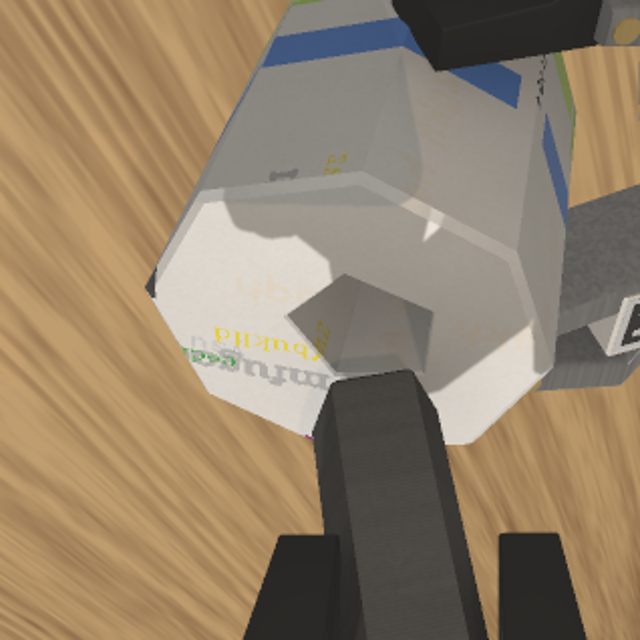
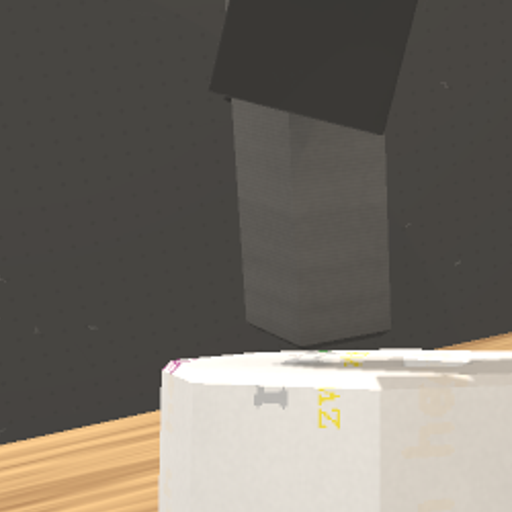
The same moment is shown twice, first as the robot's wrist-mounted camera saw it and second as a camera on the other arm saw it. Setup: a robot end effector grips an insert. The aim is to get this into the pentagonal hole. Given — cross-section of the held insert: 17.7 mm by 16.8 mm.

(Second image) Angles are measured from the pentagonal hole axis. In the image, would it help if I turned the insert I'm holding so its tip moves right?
No
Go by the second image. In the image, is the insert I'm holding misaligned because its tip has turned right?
Yes
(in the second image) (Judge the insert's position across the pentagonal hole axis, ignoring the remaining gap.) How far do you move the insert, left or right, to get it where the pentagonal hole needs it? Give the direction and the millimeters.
9.1 mm right
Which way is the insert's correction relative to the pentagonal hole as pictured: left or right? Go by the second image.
Right
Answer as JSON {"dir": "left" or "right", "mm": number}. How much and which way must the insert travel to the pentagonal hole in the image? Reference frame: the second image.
{"dir": "right", "mm": 9.1}
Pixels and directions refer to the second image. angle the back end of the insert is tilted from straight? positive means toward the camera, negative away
+20°
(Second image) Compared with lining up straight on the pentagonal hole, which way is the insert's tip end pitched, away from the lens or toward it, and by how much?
Away from the lens, 20°
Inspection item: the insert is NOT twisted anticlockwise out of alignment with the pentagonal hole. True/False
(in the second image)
False
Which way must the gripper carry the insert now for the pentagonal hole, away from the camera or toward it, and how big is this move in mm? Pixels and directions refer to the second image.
Away from the camera, 2.3 mm.
